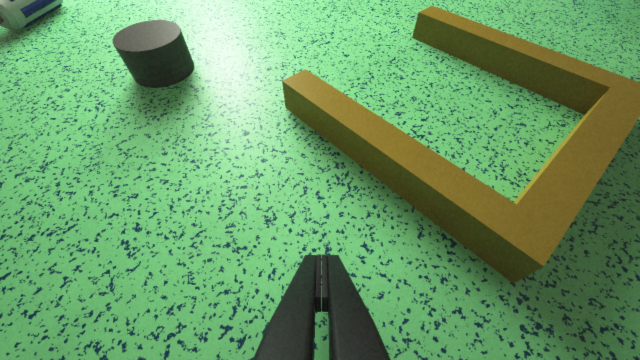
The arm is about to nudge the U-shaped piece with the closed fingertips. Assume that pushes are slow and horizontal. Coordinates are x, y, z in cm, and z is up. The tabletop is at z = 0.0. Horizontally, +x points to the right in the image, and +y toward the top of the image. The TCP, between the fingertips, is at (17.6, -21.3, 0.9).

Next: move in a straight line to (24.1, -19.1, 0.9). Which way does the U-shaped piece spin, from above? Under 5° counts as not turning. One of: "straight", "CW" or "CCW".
CCW

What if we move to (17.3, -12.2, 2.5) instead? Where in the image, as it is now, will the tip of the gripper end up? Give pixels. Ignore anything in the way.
(314, 67)
